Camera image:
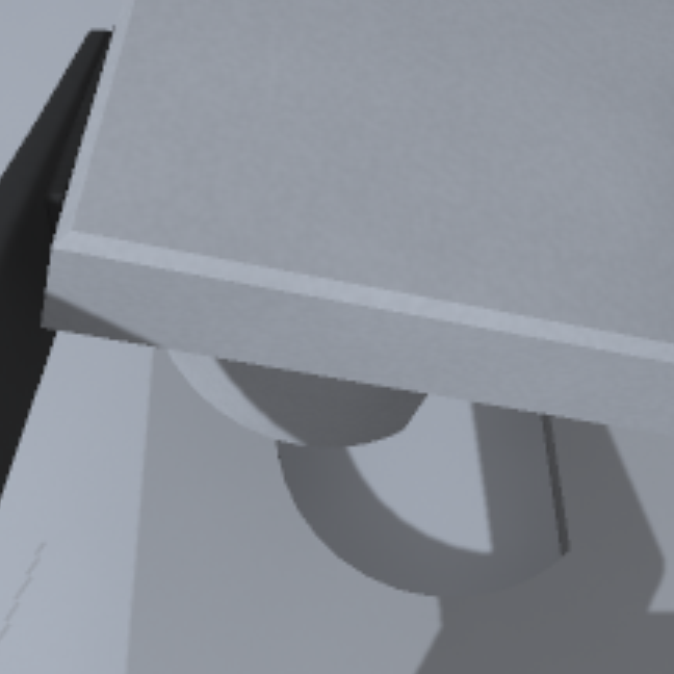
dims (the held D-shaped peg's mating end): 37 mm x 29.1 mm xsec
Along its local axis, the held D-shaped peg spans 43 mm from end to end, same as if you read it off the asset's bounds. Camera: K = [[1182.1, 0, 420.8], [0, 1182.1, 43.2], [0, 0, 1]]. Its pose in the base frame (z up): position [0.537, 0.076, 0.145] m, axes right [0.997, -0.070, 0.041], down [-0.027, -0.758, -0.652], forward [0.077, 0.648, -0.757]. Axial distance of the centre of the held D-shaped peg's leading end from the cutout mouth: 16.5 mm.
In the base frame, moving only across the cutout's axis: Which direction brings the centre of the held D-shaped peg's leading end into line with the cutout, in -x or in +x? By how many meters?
+x, 0.015 m
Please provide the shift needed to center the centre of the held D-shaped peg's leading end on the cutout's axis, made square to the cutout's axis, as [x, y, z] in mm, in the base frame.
[14.6, -8.8, 0.0]
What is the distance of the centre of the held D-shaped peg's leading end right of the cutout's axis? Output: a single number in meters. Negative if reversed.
-0.015
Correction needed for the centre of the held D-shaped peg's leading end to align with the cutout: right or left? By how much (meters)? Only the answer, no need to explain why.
right, 0.015 m
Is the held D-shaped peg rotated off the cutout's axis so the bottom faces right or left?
left
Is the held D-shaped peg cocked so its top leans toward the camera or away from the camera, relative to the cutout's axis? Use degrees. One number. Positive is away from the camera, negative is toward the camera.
1
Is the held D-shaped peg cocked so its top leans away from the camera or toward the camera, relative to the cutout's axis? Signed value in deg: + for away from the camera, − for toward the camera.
1
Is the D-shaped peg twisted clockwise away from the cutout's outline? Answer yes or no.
Yes
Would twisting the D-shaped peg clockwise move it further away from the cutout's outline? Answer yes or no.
Yes
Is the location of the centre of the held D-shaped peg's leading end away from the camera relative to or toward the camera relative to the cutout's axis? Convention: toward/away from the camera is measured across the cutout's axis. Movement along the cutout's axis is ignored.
away
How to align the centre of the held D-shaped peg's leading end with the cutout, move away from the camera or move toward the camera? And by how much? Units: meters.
toward, 0.008 m
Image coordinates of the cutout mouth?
(447, 415)
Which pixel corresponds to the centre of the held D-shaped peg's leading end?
(318, 285)
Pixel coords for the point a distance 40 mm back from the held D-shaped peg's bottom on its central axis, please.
(424, 59)
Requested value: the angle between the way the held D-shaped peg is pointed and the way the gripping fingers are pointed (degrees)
74°
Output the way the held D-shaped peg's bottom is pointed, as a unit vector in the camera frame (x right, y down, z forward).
[-0.29, 0.64, 0.71]
